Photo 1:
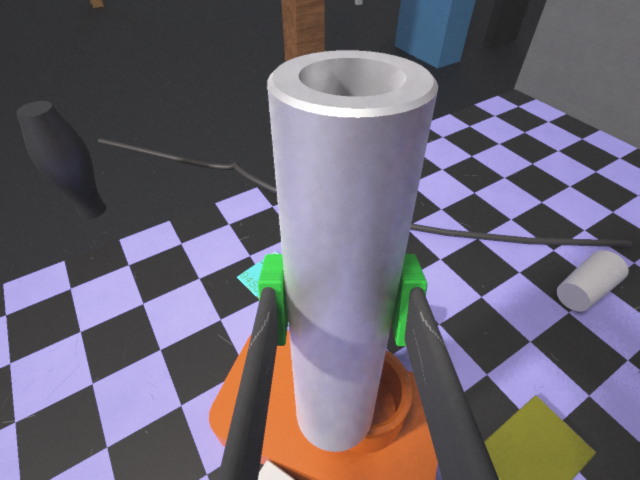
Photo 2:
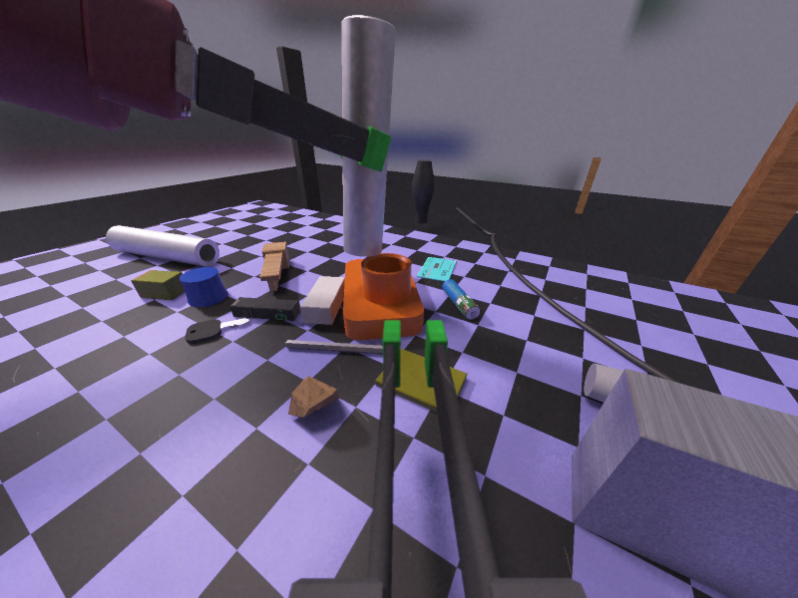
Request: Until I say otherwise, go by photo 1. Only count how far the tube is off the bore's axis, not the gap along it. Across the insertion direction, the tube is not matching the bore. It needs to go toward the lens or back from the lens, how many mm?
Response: Back from the lens, 17 mm.

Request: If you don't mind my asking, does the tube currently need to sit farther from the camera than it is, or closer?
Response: farther

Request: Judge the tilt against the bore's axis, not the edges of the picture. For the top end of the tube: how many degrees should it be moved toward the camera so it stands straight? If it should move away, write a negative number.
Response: +5°

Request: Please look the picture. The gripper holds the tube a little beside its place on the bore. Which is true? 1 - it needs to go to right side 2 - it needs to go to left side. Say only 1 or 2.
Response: 1
